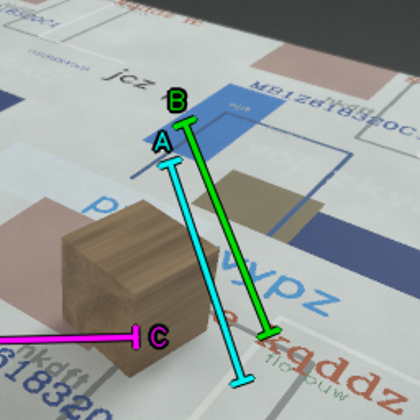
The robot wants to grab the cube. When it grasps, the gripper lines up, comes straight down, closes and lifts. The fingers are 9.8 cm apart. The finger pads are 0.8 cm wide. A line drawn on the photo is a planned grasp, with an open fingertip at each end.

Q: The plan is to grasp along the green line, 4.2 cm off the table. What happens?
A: The fingers miss it, and close on air.
